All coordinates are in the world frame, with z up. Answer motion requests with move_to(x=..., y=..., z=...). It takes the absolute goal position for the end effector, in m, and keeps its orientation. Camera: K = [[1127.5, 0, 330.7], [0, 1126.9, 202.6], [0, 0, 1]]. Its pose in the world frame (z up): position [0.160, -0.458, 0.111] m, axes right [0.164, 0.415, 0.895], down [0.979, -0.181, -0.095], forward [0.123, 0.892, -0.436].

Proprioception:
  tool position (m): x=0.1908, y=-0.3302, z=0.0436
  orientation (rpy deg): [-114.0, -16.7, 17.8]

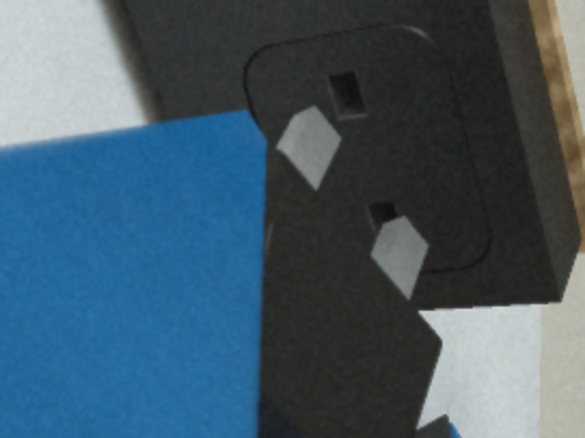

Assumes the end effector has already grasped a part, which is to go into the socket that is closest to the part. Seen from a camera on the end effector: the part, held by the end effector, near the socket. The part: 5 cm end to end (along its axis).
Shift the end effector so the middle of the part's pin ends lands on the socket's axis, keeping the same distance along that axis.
move_to(x=0.1922, y=-0.3297, z=0.0399)
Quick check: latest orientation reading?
[-114.0, -16.7, 17.8]
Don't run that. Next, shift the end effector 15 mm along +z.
move_to(x=0.1908, y=-0.3302, z=0.0586)
